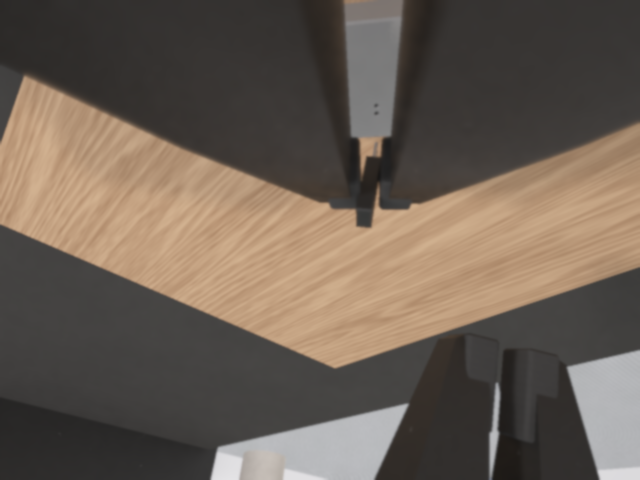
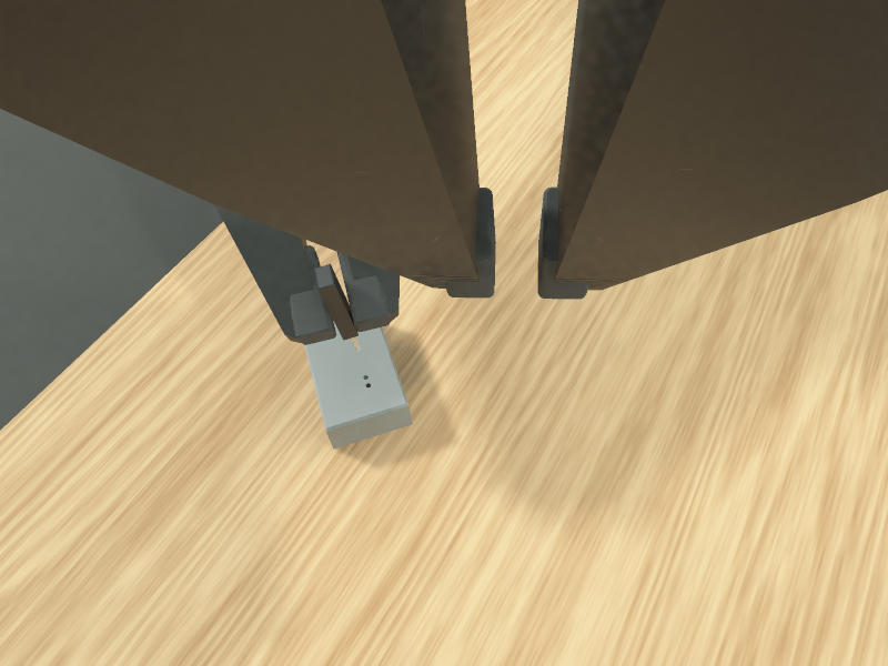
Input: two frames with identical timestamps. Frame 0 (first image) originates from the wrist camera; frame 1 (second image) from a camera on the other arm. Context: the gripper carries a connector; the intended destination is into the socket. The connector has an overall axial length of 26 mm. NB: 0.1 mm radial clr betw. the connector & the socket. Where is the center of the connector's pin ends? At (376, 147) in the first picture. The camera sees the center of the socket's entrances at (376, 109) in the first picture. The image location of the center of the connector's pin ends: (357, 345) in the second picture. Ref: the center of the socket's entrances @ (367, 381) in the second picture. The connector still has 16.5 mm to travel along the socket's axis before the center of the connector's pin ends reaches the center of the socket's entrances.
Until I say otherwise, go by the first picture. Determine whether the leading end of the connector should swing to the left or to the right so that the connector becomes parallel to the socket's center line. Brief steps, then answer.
Leading end at (376, 147)
20 mm back along its center line: (366, 201)
If it were straight, that would be at (376, 203)
The difference has a component of 9.4 px to the left
At about 4.36 px/mm, that's 9.4 / 4.36 = 2.2 mm
Its back end leans asin(2.2 / 20) = 6° that way, so its leading end points to the right
Final answer: Left
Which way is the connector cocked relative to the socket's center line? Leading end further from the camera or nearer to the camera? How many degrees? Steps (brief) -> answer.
If it were straight, the connector would be seen about 39° from end-on
It's seen about 38° from end-on
Its back end leans 39 - 38 = 1° nearer to the camera, so its leading end points further from the camera
Final answer: Further, 1 degree
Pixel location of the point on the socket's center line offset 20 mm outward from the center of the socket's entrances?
(376, 156)
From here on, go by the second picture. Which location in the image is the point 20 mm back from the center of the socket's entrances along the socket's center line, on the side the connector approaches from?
(355, 337)
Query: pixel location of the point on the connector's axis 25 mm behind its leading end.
(325, 278)
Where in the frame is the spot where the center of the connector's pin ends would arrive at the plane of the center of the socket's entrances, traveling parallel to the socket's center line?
(367, 381)
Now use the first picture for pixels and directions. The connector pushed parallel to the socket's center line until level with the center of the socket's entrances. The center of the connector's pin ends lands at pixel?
(376, 109)
